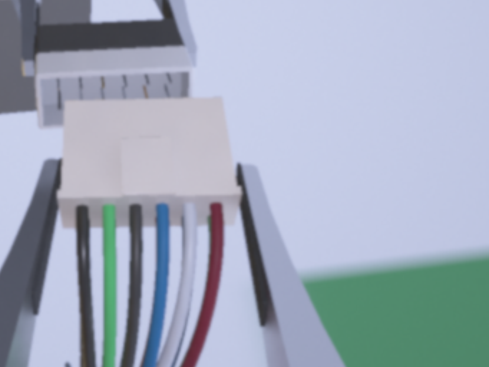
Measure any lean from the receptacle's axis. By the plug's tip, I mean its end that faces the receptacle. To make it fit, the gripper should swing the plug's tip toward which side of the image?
Left
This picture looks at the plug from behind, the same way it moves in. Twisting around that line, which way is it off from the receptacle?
Counterclockwise.
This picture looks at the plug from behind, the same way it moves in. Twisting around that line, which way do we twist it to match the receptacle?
Clockwise.
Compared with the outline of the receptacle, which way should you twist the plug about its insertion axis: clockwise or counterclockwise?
Twist it clockwise.
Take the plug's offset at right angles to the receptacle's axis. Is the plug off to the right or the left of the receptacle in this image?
The right
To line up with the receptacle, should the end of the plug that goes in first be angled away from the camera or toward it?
away
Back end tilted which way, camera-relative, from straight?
Away from the camera.
